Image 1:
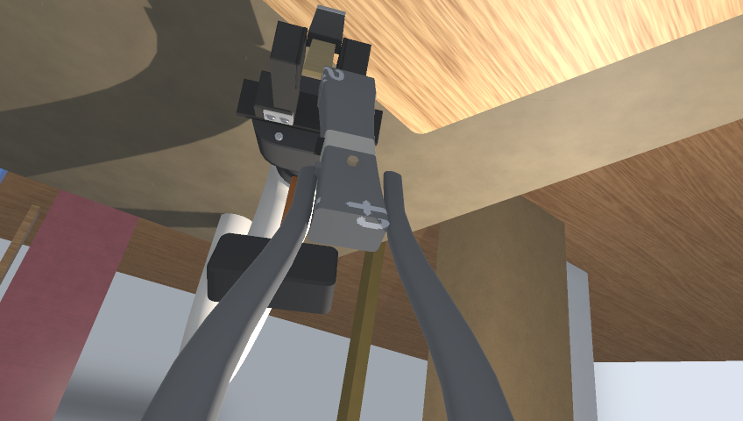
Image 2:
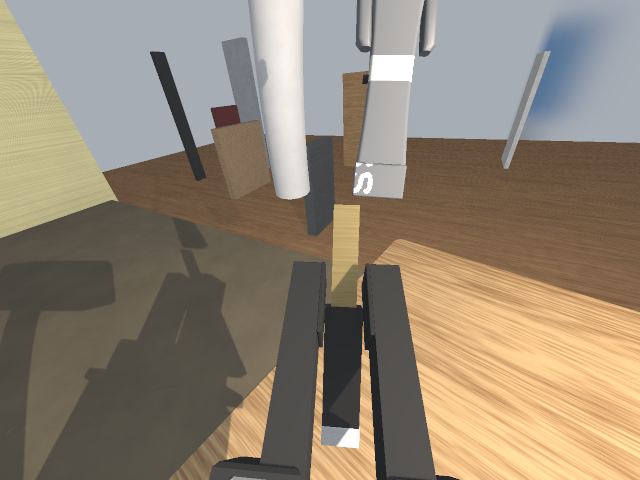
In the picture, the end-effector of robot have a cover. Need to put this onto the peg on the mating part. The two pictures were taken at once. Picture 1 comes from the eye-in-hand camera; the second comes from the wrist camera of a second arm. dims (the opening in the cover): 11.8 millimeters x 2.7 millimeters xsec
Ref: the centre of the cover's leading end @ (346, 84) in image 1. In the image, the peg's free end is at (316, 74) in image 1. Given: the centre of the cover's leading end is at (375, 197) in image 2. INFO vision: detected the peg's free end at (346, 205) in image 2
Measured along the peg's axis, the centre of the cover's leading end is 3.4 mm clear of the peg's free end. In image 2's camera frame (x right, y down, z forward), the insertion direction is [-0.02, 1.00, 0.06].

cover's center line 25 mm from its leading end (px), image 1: (346, 118)
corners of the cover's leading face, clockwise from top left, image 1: (324, 64), (375, 78), (367, 102), (318, 90)
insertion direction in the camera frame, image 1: [-0.03, -0.58, 0.82]
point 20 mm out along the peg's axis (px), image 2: (348, 156)
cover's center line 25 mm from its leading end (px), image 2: (382, 134)
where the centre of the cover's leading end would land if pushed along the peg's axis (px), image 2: (375, 205)
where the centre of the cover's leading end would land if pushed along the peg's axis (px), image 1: (346, 81)
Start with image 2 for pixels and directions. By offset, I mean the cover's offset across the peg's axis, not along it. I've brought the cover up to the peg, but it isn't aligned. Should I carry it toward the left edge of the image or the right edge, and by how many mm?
The left edge, 11.9 mm
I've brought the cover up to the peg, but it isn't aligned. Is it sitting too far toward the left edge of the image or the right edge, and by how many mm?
The right edge, 11.9 mm
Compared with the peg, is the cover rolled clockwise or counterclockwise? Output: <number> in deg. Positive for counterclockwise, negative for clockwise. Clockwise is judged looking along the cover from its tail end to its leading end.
-2.0
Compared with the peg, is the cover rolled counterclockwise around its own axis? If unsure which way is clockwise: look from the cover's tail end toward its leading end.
no
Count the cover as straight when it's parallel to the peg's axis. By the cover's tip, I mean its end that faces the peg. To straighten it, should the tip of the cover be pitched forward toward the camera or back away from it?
The tip should be pitched forward toward the camera.
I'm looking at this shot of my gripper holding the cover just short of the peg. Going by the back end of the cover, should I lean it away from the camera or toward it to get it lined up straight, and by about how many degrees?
Away from the camera, 6.6°
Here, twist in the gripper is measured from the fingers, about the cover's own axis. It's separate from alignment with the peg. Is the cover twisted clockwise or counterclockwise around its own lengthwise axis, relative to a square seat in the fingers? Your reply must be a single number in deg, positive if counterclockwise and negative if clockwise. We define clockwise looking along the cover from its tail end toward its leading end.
-11.9
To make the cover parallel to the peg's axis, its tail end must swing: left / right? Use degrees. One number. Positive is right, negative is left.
-3.8
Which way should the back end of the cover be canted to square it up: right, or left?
It should be canted left.
